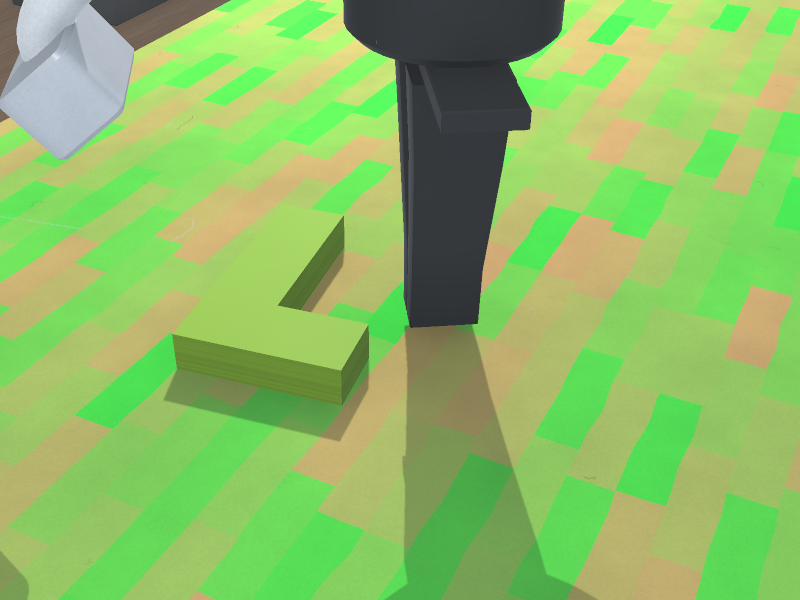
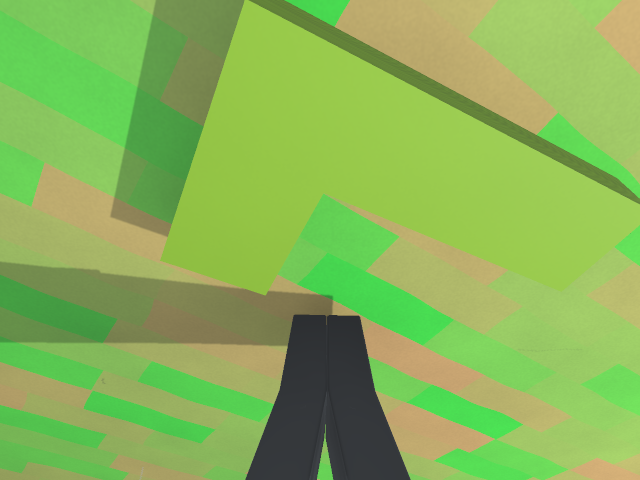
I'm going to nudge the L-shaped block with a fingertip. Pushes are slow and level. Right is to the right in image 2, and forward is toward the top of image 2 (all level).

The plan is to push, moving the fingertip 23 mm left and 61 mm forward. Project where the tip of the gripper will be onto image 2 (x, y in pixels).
(218, 151)

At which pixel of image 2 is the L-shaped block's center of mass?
(378, 175)

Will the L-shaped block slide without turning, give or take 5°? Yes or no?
No

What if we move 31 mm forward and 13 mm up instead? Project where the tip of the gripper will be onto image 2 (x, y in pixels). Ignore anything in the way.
(327, 300)

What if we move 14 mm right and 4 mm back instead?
(373, 349)

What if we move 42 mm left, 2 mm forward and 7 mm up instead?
(174, 355)
